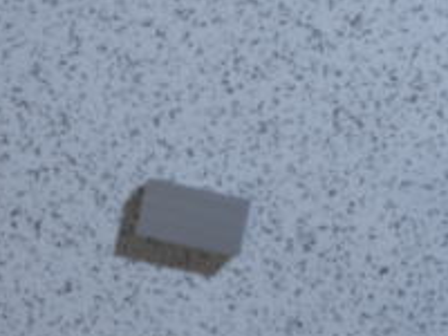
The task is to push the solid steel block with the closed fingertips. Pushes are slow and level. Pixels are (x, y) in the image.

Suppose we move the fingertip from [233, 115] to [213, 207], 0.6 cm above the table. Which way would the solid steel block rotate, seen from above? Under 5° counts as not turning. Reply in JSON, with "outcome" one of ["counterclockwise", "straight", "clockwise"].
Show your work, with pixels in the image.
In the image, it goes mostly down.
The center of mass is at [193, 216].
The push's line passes right of the center of mass.
Pushing down, right of the center of mass, turns it clockwise.
Answer: {"outcome": "clockwise"}
